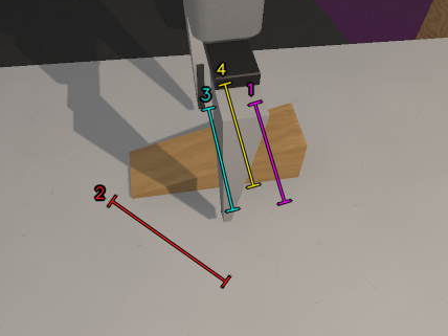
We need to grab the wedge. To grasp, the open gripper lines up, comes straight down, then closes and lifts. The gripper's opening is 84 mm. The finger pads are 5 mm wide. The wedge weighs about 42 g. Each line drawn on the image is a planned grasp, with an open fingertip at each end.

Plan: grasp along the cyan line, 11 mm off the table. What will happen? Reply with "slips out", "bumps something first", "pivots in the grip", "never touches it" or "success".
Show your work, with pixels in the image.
Open fingertips: [208, 108] and [232, 210]
Way in: clear.
The fingers overlap it by 9 mm from their tips.
Width at the pads: 35 mm
Once gripped, the pads press on it head-on.
Weight: about 42 g
Center of mass: [235, 152], 11 mm horizontally from the middle of where it's gripped
The pads can hold that.
Answer: success
